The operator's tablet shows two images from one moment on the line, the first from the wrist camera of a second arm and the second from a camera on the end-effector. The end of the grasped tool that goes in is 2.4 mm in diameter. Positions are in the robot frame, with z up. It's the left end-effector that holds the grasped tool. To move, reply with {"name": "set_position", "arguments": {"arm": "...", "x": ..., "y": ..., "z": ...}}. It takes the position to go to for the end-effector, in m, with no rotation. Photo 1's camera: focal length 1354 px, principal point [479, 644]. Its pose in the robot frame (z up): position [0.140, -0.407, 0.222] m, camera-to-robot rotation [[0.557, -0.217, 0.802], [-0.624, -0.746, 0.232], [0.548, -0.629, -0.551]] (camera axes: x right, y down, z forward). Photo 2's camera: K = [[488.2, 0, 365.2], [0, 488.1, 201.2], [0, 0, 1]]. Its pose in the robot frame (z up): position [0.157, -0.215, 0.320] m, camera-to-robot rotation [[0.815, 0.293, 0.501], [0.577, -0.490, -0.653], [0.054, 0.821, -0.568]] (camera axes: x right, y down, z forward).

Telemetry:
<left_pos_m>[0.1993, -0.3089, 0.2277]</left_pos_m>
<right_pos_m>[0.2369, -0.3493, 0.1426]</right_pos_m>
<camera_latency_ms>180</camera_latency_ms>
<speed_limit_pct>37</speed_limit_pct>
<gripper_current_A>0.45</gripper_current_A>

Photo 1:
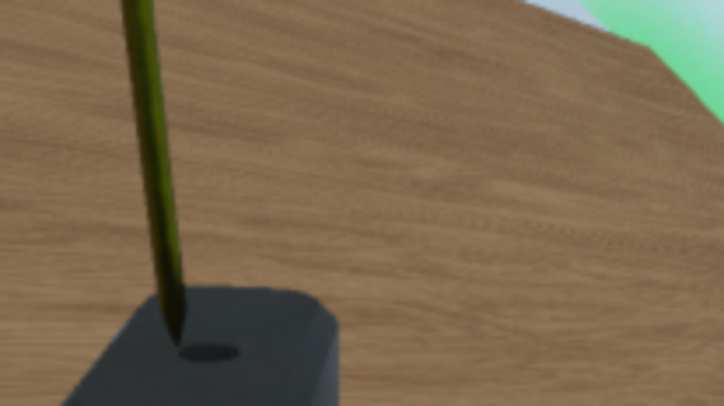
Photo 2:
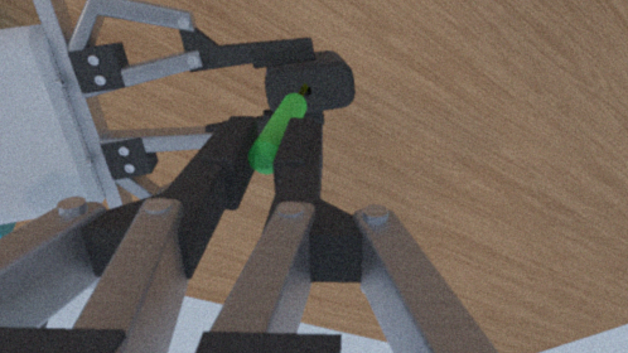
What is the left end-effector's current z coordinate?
0.2277 m

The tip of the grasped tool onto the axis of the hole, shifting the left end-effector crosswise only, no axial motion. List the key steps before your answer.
Now at [0.1993, -0.3089, 0.2277]
Move by [0.0011, -0.0022, 0.0016]
x: 0.1993 + 0.0011 = 0.2004
y: -0.3089 - 0.0022 = -0.3111
z: 0.2277 + 0.0016 = 0.2293
So: {"name": "set_position", "arguments": {"arm": "left", "x": 0.2004, "y": -0.3111, "z": 0.2293}}
